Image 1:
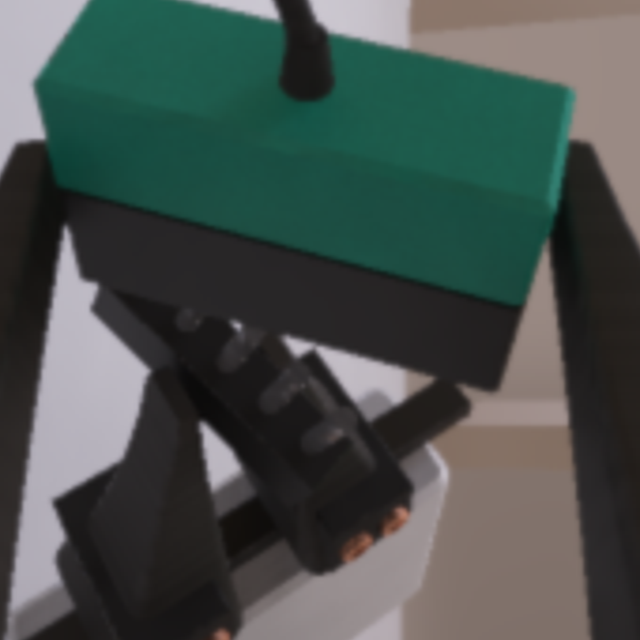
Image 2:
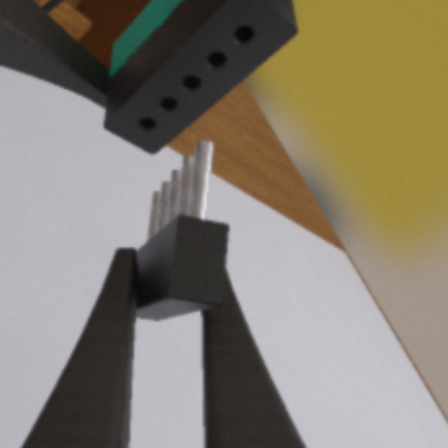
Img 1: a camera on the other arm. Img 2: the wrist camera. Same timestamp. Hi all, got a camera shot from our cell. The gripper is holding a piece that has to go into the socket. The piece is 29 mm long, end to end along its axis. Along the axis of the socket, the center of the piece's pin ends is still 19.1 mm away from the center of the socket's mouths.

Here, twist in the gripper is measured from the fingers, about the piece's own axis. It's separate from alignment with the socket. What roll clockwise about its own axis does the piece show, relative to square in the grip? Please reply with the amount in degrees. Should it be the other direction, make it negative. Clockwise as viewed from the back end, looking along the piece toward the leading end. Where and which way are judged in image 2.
17.4
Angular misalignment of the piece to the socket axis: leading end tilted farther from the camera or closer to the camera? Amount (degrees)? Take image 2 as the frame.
Closer, 19.5°
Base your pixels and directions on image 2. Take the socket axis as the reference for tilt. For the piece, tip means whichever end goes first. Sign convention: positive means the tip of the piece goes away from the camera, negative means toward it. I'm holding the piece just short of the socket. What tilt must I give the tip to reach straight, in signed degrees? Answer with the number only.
19.5
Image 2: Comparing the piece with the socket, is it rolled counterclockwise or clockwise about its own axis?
Counterclockwise
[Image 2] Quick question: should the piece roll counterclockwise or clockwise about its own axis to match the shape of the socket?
Clockwise
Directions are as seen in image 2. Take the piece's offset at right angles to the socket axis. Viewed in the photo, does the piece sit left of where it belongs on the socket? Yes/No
Yes
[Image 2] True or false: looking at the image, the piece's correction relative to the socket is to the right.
True
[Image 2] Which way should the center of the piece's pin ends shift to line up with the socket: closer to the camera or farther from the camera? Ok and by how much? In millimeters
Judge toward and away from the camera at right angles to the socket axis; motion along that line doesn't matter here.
Closer, 6.8 mm
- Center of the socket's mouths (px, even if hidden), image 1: (301, 275)
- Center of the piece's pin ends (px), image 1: (253, 330)
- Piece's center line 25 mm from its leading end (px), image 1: (212, 379)
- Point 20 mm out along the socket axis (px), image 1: (299, 364)
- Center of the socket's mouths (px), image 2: (191, 84)
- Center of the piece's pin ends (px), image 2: (178, 172)
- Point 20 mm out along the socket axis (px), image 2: (191, 152)
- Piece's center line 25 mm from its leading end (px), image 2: (164, 292)
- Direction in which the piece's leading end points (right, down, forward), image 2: [0.11, -0.95, 0.28]
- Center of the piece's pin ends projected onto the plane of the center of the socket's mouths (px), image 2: (180, 107)
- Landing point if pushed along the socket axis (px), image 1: (250, 243)
